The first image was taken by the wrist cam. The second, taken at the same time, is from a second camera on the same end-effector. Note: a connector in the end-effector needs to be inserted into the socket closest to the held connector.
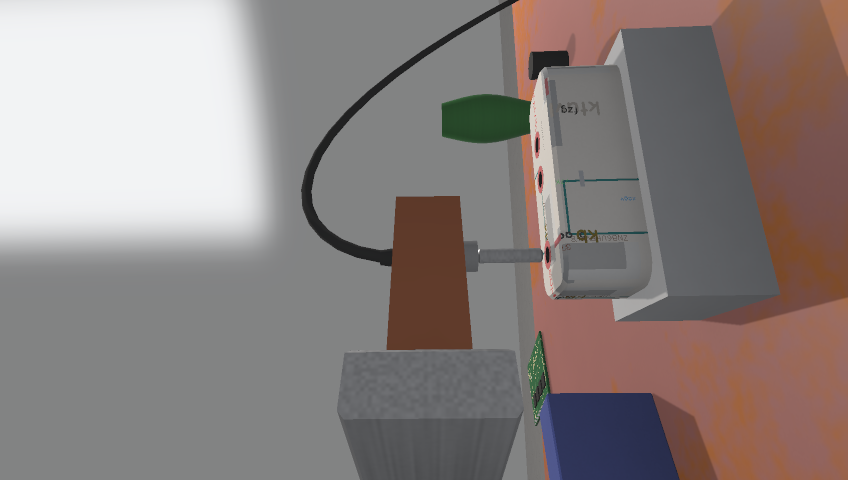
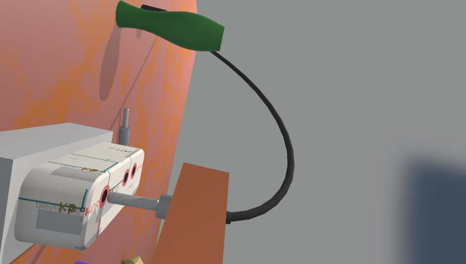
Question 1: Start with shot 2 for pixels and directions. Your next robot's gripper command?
It's lined up and straight, so guide it straight in.
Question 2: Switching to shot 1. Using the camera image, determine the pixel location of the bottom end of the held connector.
[542, 255]
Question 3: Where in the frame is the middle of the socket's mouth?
[547, 254]
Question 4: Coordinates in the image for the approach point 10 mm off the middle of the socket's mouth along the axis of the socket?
[511, 255]
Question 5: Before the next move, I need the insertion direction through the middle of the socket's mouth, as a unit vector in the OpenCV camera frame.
[1.00, -0.02, -0.04]
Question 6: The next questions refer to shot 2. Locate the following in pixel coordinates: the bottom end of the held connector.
[108, 196]
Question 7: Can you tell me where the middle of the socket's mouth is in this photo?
[104, 196]
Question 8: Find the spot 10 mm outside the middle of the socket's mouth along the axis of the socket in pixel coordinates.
[132, 200]
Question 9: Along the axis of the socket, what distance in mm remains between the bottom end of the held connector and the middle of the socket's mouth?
1.5 mm
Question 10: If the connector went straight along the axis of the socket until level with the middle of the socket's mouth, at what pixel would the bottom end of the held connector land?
[104, 196]
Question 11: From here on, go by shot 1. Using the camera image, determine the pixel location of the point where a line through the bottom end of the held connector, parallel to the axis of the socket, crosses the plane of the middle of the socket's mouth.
[547, 255]
